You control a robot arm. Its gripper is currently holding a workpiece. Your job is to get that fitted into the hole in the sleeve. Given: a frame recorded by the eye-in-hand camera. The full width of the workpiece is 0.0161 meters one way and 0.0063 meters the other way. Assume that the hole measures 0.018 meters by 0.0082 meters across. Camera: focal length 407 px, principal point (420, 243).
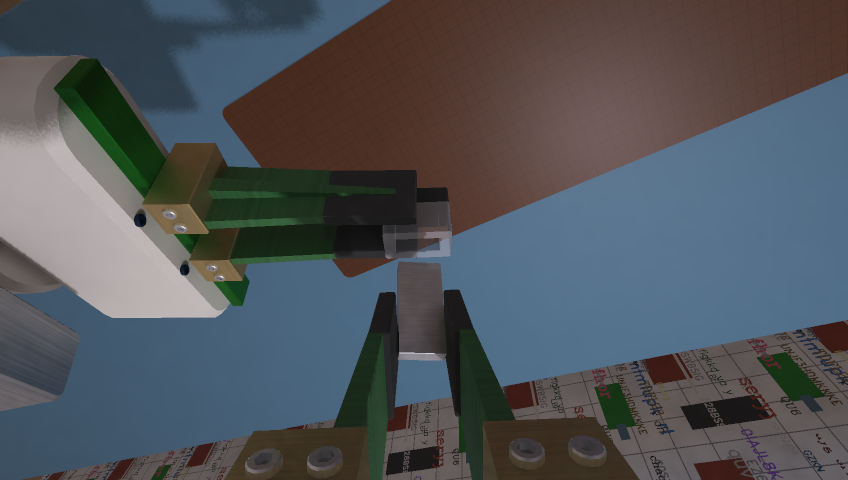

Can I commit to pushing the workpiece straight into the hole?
No. Twist the workpiece 8° anticlockwise, as seen from its rear end. Then slide it straight in.
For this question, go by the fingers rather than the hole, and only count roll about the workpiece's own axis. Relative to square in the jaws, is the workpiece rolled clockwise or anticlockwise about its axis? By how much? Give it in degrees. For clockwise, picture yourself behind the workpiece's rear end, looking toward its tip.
clockwise, 8°
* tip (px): (418, 266)
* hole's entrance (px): (417, 245)
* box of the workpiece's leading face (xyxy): [397, 261, 440, 271]
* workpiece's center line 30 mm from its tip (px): (421, 340)
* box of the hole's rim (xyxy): [394, 238, 440, 252]
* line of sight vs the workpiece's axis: 57°
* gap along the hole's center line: 10.1 mm
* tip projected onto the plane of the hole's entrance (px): (417, 245)
